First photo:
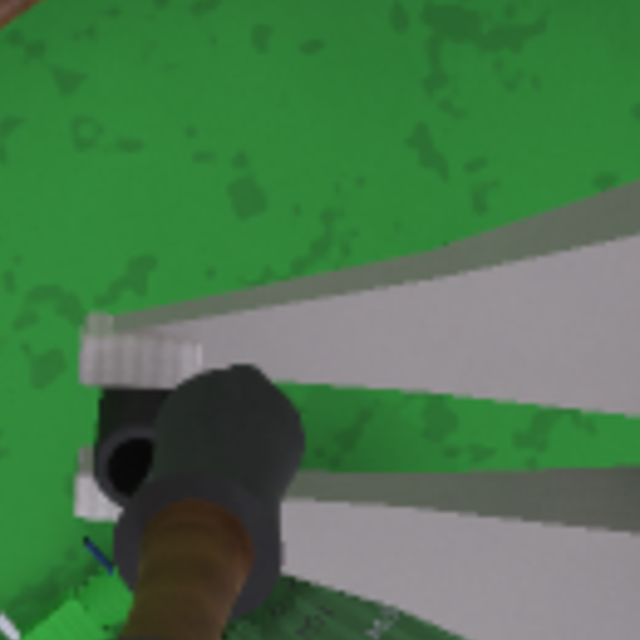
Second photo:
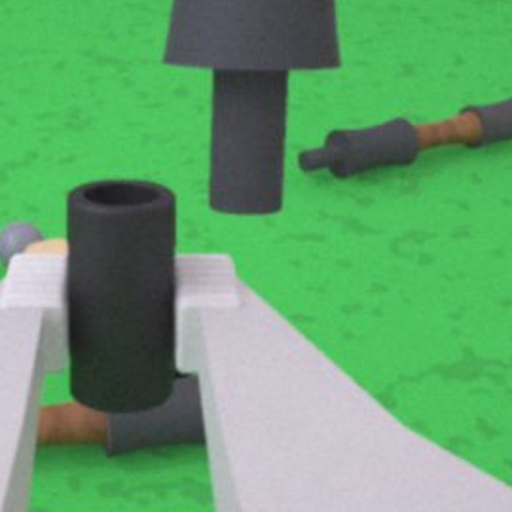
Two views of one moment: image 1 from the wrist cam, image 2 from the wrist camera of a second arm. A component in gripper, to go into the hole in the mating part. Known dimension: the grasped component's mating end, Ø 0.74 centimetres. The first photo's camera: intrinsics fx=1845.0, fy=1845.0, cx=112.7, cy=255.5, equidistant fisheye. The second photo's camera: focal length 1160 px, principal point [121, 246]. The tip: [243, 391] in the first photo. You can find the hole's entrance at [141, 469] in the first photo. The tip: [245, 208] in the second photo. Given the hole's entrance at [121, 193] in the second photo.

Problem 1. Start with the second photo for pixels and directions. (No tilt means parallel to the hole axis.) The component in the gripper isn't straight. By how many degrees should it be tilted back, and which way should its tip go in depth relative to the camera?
7.8°, tip away from the camera
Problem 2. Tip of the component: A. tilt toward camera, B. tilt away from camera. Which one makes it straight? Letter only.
B
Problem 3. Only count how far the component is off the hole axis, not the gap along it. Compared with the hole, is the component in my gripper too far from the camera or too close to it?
It's too close to the camera.
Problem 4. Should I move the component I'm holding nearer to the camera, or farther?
I should move it farther.
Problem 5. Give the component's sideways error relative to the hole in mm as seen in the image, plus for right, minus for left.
+13.0 mm
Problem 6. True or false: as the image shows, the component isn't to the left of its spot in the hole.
True
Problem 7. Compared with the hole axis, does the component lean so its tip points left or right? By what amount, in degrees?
Left, 0.5°
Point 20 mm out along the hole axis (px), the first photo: [136, 547]
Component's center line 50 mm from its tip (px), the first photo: [185, 590]
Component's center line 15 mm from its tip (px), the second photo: [251, 57]
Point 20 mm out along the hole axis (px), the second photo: [121, 10]
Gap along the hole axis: 2.1 mm
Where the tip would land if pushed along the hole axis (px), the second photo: [244, 228]
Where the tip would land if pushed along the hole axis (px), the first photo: [242, 383]
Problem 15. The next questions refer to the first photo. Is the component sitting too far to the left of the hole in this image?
No
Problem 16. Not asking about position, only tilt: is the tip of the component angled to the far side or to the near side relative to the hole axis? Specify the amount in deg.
Far side, 1.4°
